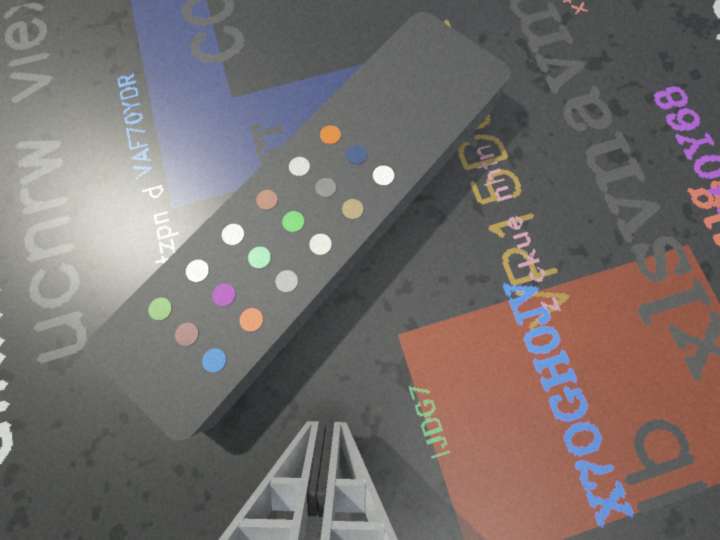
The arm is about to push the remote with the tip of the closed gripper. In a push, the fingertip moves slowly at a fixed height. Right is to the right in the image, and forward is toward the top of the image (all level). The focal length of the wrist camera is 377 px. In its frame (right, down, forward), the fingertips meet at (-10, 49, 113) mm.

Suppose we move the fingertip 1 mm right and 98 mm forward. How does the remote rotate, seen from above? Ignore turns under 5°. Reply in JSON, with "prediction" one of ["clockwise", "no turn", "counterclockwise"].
{"prediction": "no turn"}

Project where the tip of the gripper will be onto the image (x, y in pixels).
(333, 141)

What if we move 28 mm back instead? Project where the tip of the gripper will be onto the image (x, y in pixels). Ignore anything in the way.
(324, 538)

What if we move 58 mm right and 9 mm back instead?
(522, 464)
